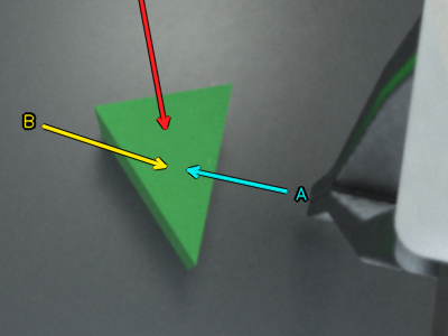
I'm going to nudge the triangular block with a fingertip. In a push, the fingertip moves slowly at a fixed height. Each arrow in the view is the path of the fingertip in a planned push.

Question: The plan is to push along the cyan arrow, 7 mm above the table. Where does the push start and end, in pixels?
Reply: From (285, 191) to (188, 170)

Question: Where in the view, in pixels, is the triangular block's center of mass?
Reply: (171, 161)

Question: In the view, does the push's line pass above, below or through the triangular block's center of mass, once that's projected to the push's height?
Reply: Through it

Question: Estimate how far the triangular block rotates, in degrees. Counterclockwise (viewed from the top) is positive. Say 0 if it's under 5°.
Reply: 0
